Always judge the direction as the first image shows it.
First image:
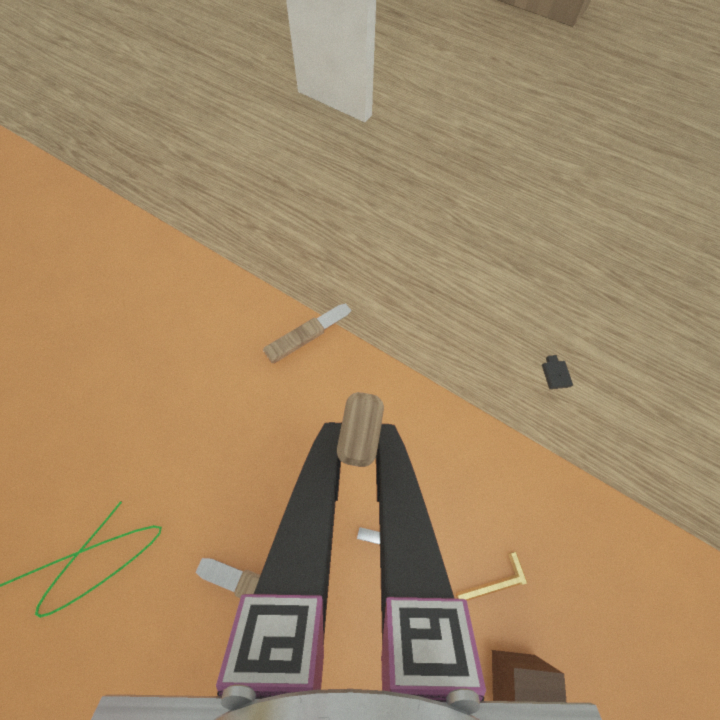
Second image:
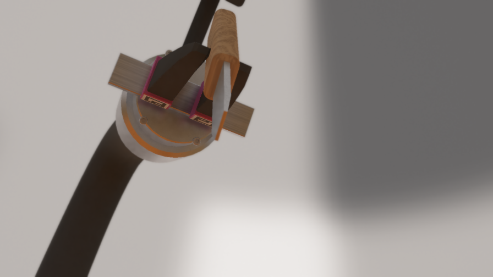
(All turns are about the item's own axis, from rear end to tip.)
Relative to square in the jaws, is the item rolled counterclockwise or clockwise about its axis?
Clockwise
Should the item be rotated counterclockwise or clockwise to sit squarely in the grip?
Counterclockwise
